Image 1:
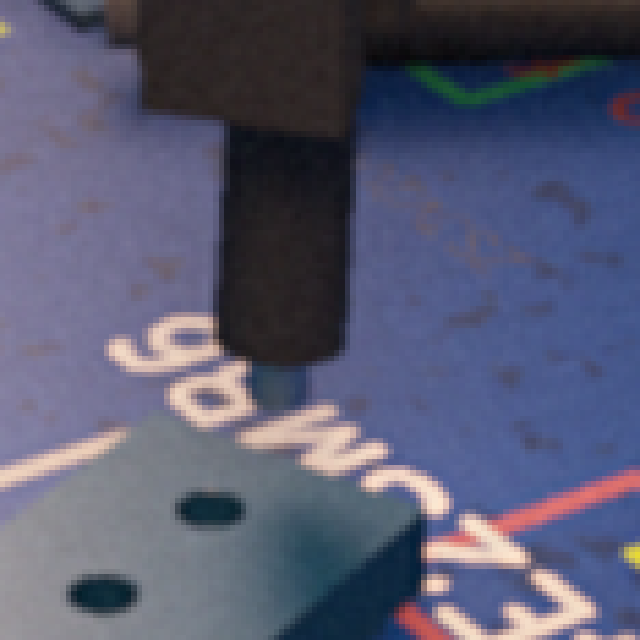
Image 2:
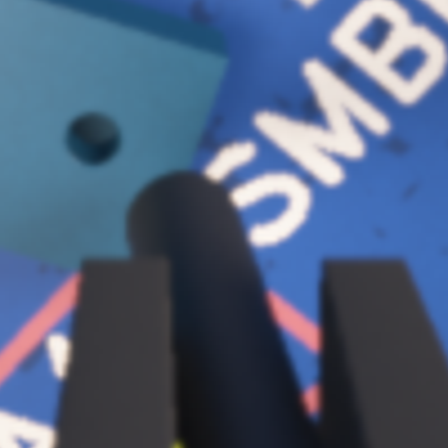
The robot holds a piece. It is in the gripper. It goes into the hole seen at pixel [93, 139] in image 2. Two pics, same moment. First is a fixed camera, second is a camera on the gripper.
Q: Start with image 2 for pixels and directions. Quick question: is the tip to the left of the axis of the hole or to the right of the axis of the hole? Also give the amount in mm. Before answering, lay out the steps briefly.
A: Tip at (174, 197), hole at (93, 139)
Gap along the axis ≈ 5.9 mm
Pushed straight in, it lands at (173, 170)
Its miss has a component of 80.1 px right
Scale that way ≈ 10.55 px/mm
Offset = 80.1 / 10.55 = 7.6 mm
Answer: right, 7.6 mm
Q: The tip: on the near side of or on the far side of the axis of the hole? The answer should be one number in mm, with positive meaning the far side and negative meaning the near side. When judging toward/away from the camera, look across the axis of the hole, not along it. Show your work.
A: Image 2: tip at (174, 197), hole at (93, 139)
Image 1: tip at (276, 400), hole at (210, 509)
Let g be the gap along the axis, d the offset away from image 2's camera, and s the offset to the right in image 2
s ≈ 7.6 mm
In image 2 it looks 4.7 mm out along the axis: 0.4 g + 0.91 d - 0.05 s = 4.7
In image 1 it looks 8.5 mm out along the axis: 0.84 g - 0.15 d + 0.53 s = 8.5
Solving: g = 5.9 mm, d = 3.0 mm
Answer: 3.0
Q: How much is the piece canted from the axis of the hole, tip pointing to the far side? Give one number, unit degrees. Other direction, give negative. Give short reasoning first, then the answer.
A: If it were straight, the piece would be seen about 26° from end-on
It's seen about 27° from end-on
Its back end leans 27 - 26 = 1° to the far side, so its tip points to the near side
Answer: -1
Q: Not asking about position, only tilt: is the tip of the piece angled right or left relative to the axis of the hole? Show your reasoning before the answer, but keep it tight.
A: Tip at (174, 197)
30 mm back along its center line: (229, 381)
If it were straight, that would be at (184, 379)
The difference has a component of 45.0 px right
At about 13.62 px/mm, that's 45.0 / 13.62 = 3.3 mm
Its back end leans asin(3.3 / 30) = 6° that way, so its tip points left
Answer: left
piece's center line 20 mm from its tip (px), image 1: (289, 161)
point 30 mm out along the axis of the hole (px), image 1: (211, 166)
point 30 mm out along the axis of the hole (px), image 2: (83, 300)
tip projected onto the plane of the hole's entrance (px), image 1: (275, 464)
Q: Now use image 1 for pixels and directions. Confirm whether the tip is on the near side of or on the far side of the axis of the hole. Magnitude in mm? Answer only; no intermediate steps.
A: far side, 6.5 mm
